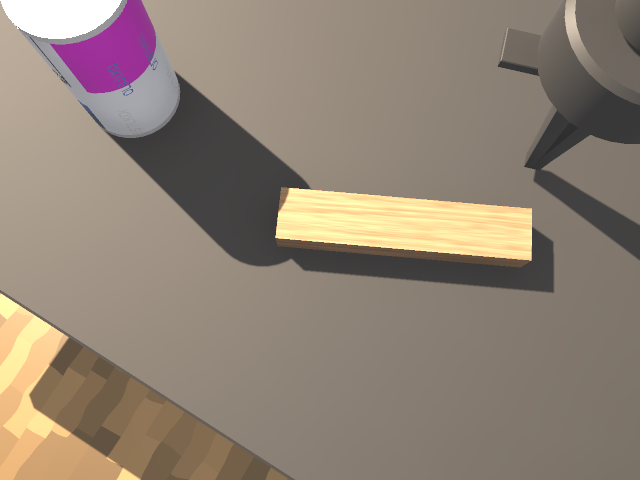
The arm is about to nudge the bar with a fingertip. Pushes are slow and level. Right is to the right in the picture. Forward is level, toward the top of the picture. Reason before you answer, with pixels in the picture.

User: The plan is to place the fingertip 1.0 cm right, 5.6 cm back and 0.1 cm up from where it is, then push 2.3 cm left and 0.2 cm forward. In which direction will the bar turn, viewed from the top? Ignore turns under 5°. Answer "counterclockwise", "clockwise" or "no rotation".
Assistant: Center of mass: (402, 227)
Path: (555, 241) to (519, 238)
The line of the push goes through the center of mass.
That leaves almost no lever to turn it.
Answer: no rotation
